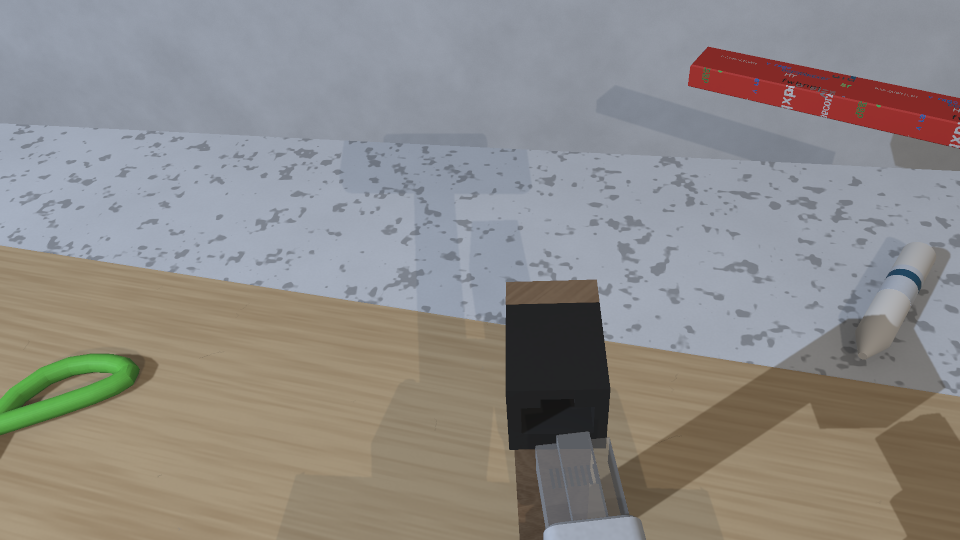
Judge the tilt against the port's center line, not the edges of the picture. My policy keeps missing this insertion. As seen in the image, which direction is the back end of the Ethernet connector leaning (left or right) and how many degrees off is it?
Right, 6.5 degrees
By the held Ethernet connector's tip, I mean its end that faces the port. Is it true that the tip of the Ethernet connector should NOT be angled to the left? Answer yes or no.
yes
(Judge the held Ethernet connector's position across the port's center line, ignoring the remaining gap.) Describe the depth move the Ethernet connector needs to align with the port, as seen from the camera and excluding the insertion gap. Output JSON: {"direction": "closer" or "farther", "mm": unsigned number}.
{"direction": "farther", "mm": 2.0}
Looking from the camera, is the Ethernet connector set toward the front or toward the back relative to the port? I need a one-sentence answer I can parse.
It is set toward the front.
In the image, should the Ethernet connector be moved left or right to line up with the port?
Left
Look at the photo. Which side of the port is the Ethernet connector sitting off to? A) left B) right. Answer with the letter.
B
